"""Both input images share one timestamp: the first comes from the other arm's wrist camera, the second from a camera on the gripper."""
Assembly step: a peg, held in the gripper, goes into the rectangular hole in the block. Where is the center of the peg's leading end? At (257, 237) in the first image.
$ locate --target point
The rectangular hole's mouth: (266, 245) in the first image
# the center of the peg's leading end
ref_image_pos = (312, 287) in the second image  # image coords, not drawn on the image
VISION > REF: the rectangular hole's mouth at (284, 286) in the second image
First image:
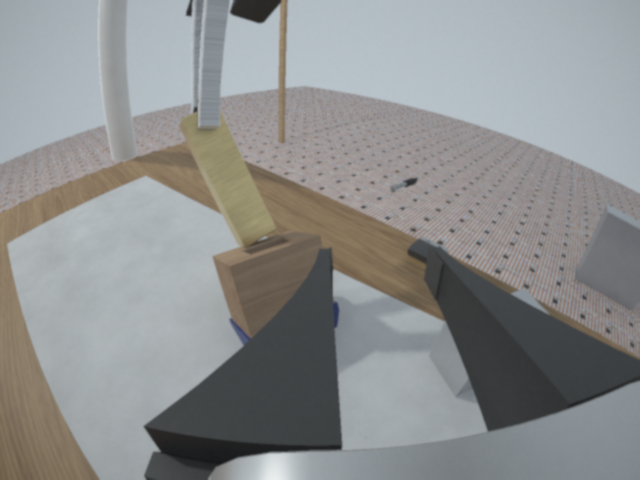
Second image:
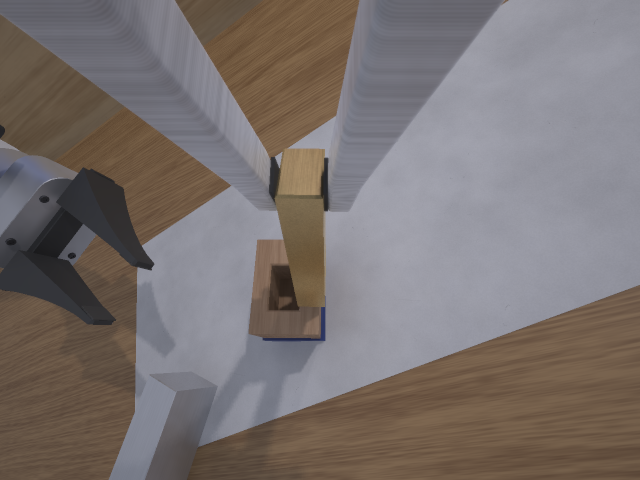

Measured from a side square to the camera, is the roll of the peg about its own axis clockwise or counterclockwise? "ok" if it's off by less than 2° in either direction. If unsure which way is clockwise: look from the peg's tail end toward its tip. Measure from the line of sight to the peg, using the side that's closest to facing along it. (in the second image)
clockwise
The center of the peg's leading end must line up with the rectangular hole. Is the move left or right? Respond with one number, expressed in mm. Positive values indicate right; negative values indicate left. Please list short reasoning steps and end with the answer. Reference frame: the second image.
Tip at (312, 287), rectangular hole at (284, 286)
Gap along the axis ≈ 2.9 mm
Pushed straight in, it lands at (312, 288)
Its miss has a component of 28.1 px right
Scale that way ≈ 1.63 px/mm
Offset = 28.1 / 1.63 = 17.2 mm
=> -17.2
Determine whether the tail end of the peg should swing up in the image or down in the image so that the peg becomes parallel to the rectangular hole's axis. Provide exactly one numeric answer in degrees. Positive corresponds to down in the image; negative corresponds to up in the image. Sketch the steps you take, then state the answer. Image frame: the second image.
Tip at (312, 287)
50 mm back along its center line: (308, 239)
If it were straight, that would be at (306, 263)
The difference has a component of 24.6 px up in the image
At about 2.1 px/mm, that's 24.6 / 2.1 = 11.7 mm
Its tail end leans asin(11.7 / 50) = 14° that way, so its tip points down in the image
=> 14
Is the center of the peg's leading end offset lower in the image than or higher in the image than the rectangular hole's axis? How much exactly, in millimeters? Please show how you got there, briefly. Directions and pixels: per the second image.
Tip at (312, 287), rectangular hole at (284, 286)
Gap along the axis ≈ 2.9 mm
Pushed straight in, it lands at (312, 288)
Its miss has a component of 1.9 px down in the image
Scale that way ≈ 1.62 px/mm
Offset = 1.9 / 1.62 = 1.2 mm
=> lower, 1.2 mm
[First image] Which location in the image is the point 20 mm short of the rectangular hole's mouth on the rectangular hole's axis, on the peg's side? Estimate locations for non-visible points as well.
(259, 214)
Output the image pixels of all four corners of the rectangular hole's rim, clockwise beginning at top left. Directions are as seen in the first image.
(241, 250), (280, 237), (292, 239), (251, 253)
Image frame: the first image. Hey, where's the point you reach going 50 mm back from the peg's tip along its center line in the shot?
(223, 170)
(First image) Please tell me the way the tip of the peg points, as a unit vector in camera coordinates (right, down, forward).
[0.39, 0.86, 0.33]
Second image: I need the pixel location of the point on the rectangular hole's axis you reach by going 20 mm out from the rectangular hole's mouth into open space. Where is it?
(279, 279)
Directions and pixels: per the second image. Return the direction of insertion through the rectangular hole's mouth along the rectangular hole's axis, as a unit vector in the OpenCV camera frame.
[0.02, 0.36, 0.93]
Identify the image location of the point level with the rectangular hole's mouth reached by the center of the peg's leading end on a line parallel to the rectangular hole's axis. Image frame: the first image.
(258, 241)
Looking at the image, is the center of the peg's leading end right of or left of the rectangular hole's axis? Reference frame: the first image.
left
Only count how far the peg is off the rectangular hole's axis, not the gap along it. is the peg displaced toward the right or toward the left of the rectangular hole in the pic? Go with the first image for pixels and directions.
toward the left
